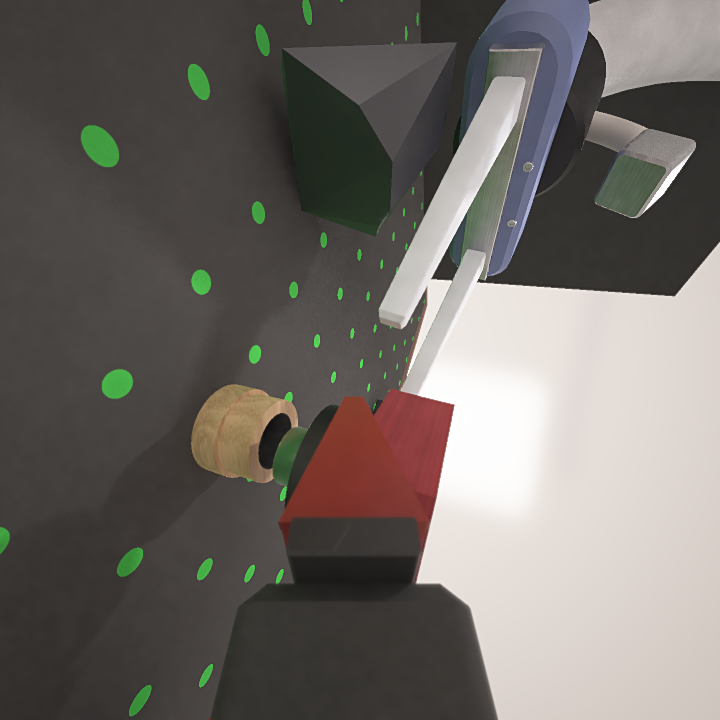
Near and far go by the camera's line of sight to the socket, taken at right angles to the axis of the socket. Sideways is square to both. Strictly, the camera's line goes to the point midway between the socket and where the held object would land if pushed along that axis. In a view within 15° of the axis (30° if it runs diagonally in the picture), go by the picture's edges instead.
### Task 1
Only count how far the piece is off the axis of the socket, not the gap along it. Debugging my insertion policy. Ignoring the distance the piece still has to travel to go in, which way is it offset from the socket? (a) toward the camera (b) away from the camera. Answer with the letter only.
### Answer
a
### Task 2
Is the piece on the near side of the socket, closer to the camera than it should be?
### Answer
Yes
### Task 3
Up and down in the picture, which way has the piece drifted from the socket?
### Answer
Down
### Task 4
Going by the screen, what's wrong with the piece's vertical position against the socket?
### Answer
It's low
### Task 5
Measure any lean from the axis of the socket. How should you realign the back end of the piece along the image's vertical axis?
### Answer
Tilt it up
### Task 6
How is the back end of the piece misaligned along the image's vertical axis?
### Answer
Tilted down
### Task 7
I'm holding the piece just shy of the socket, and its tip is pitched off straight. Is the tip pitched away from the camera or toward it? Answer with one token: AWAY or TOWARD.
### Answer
TOWARD
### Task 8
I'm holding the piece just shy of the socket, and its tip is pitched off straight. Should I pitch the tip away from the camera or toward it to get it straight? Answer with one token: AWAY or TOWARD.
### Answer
AWAY
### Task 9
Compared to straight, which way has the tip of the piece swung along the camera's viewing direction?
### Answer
Toward the camera
